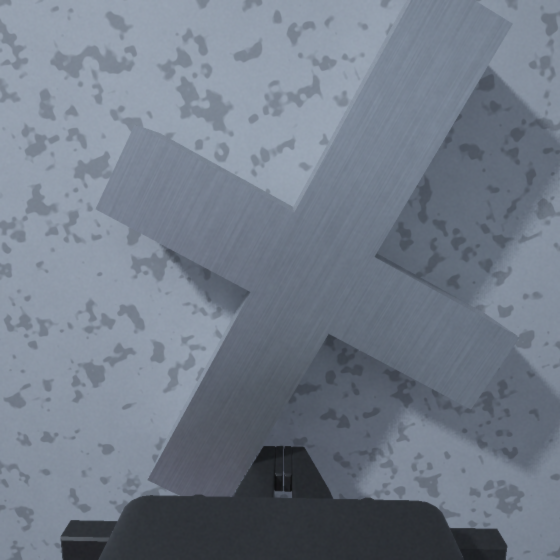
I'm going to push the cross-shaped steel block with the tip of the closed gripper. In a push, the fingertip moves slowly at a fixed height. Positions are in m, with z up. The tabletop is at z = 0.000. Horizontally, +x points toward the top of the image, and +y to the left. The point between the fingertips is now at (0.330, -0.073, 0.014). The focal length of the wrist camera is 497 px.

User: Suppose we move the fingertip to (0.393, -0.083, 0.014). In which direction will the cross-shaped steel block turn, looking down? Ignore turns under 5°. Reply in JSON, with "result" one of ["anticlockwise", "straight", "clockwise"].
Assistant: {"result": "straight"}
